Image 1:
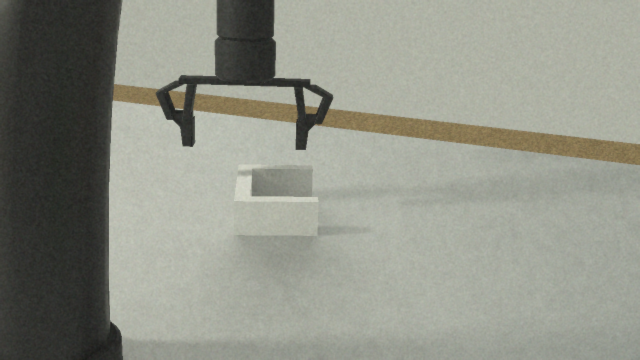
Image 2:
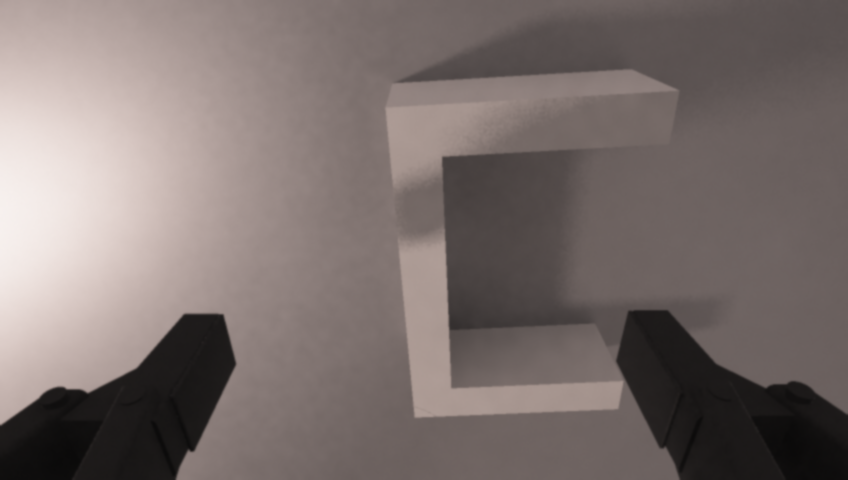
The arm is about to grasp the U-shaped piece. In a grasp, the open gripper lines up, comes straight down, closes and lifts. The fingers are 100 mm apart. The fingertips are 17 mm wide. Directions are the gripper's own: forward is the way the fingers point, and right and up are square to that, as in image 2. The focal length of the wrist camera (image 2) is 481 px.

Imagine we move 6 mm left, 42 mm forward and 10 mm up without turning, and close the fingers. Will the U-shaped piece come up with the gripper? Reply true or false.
true
